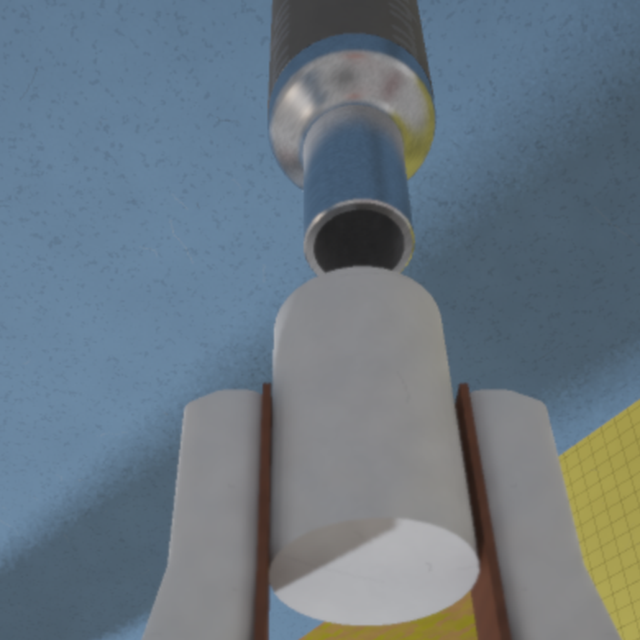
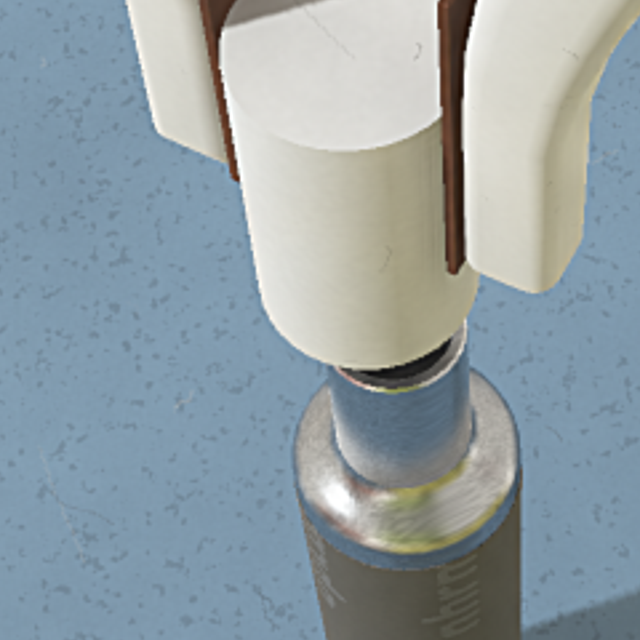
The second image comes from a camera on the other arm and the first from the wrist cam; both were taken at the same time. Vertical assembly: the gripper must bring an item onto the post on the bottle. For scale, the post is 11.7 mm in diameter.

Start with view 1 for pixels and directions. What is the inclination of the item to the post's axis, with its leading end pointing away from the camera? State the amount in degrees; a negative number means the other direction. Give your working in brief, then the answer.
If it were straight, the item would be seen about 44° from end-on
It's seen about 43° from end-on
Its back end leans 44 - 43 = 1° closer to the camera, so its leading end points farther from the camera
So: +1

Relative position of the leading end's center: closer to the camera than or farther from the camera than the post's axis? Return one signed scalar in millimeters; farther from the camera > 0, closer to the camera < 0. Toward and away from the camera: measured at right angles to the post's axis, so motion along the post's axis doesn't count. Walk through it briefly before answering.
View 1: leading end at [357, 331], post at [359, 248]
View 2: leading end at [369, 275], post at [393, 326]
Let g be the gap along the axis, d the offset away from view 1's camera, and s the offset to the right in view 1
s ≈ -0.7 mm
In view 1 it looks 8.0 mm out along the axis: 0.62 g + 0.78 d = 8.0
In view 2 it looks 4.0 mm out along the axis: 0.5 g - 0.77 d - 0.39 s = 4.0
Solving: g = 10.5 mm, d = 1.9 mm
So: +1.9

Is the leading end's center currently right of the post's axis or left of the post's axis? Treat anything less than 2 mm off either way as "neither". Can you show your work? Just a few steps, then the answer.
Leading end at [357, 331], post at [359, 248]
Gap along the axis ≈ 10.4 mm
Pushed straight on, it lands at [353, 262]
Its miss has a component of 6.5 px left
Scale that way ≈ 9.5 px/mm
Offset = 6.5 / 9.5 = 0.7 mm
So: neither
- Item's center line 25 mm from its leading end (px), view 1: [370, 544]
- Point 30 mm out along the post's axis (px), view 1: [373, 478]
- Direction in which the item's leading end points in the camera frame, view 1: [0.00, -0.80, 0.61]
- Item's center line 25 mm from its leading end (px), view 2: [350, 73]
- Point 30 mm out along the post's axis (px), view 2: [372, 106]
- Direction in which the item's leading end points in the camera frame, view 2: [0.04, 0.52, 0.85]
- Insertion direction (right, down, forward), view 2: [0.05, 0.51, 0.86]
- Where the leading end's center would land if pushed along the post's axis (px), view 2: [376, 343]
